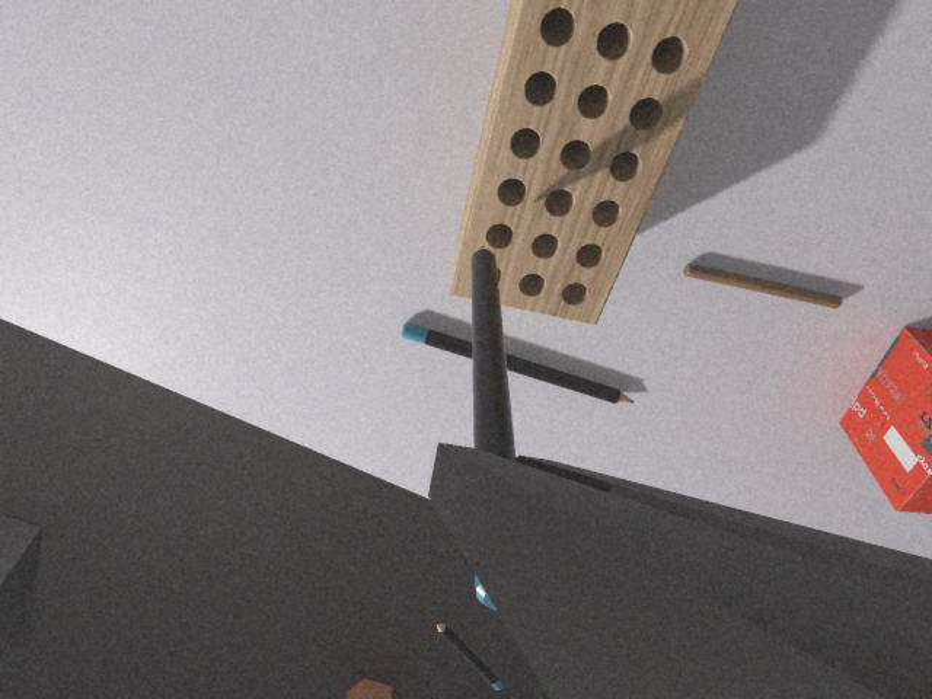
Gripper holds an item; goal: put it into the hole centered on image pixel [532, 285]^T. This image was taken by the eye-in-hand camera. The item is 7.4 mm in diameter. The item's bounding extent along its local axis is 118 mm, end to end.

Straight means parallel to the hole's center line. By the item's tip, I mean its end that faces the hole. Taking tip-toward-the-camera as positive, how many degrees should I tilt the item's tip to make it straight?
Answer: 4.2 degrees
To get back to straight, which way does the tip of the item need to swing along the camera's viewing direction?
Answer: Toward the camera
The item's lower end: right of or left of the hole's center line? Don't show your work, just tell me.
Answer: left
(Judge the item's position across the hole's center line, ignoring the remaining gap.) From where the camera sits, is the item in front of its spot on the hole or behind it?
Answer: in front
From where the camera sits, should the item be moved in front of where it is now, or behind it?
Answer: behind
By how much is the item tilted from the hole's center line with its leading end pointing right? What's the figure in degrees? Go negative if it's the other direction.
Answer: -3.0
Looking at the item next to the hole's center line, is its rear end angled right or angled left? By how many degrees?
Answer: right, 3.0°
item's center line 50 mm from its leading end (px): (487, 334)
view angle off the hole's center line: 31.8°
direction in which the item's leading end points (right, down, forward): [0.01, -0.56, 0.83]
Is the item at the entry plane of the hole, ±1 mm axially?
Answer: no
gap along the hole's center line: 9.0 mm
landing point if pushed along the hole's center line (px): (483, 233)
